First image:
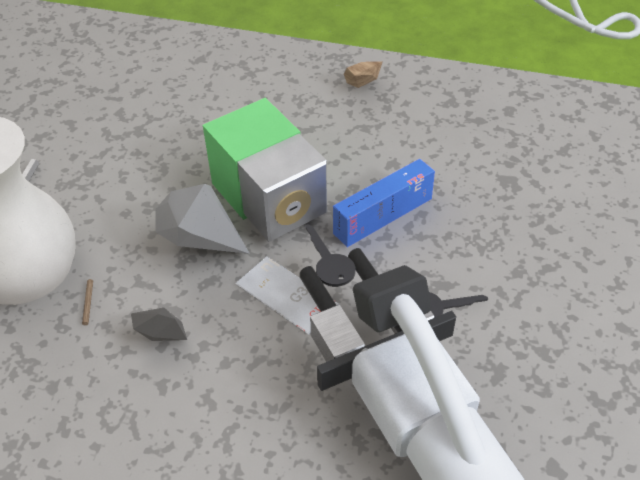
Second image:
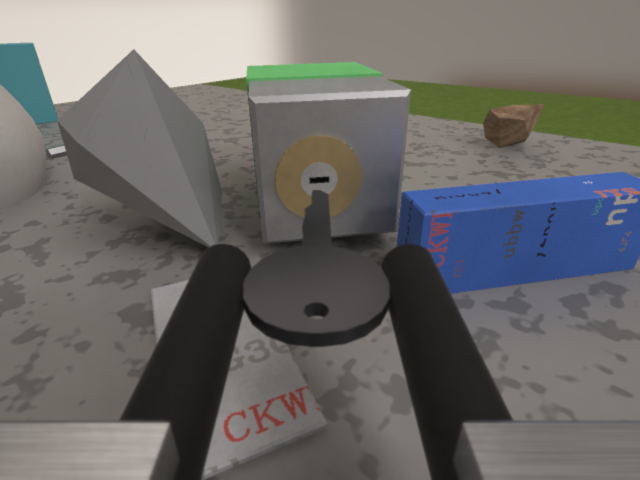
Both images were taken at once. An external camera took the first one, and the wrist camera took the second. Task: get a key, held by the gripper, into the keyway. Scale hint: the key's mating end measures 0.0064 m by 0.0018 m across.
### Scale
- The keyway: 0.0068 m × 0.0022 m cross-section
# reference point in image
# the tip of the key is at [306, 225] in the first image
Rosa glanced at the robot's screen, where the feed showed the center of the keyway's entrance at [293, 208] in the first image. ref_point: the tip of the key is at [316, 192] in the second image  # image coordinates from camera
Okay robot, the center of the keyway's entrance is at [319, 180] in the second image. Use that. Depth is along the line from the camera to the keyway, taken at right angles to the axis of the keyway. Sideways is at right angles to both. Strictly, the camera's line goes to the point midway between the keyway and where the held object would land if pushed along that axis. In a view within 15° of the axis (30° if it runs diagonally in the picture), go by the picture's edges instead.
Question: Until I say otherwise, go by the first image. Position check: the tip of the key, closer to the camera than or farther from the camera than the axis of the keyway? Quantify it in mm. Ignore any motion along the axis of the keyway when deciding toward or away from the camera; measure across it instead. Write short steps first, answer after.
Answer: The first image: tip at [306, 225], keyway at [293, 208]
The second image: tip at [316, 192], keyway at [319, 180]
Let g be the gap along the axis, d the offset away from the first image's camera, and s the offset to the right in the first image
s ≈ -1.6 mm
In the first image it looks 14.5 mm out along the axis: 0.8 g + 0.6 d = 14.5
In the second image it looks 2.9 mm out along the axis: 0.38 g + 0.92 d - 0.08 s = 2.9
Solving: g = 23.0 mm, d = -6.5 mm
So: Closer, 6.5 mm
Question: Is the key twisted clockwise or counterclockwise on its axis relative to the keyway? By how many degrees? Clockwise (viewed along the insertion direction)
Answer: Clockwise, 1°
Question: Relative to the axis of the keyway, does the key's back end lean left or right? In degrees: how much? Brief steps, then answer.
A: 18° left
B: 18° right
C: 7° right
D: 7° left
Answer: Tip at [306, 225]
50 mm back along its center line: [339, 276]
If it were straight, that would be at [349, 272]
The difference has a component of 10.0 px left
At about 1.56 px/mm, that's 10.0 / 1.56 = 6.4 mm
Its back end leans asin(6.4 / 50) = 7° that way, so its tip points right
So: D
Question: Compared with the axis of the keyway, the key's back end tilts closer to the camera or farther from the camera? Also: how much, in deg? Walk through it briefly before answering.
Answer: Tip at [306, 225]
50 mm back along its center line: [339, 276]
If it were straight, that would be at [349, 272]
The difference has a component of 2.8 px closer to the camera
At about 0.81 px/mm, that's 2.8 / 0.81 = 3.5 mm
Its back end leans asin(3.5 / 50) = 4° that way, so its tip points farther from the camera
So: Closer, 4°
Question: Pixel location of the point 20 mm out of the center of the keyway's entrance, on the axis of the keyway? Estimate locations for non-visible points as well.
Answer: [309, 225]
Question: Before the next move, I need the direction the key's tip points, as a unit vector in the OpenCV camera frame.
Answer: [-0.44, -0.66, 0.61]
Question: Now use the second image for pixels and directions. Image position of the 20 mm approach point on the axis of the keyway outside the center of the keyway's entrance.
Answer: [329, 204]
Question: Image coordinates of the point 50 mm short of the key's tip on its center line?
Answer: [316, 311]
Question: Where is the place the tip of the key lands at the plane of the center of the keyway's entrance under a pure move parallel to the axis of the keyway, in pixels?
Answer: [306, 165]
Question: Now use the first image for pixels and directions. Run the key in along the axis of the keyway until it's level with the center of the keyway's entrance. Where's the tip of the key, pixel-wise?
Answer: [287, 205]
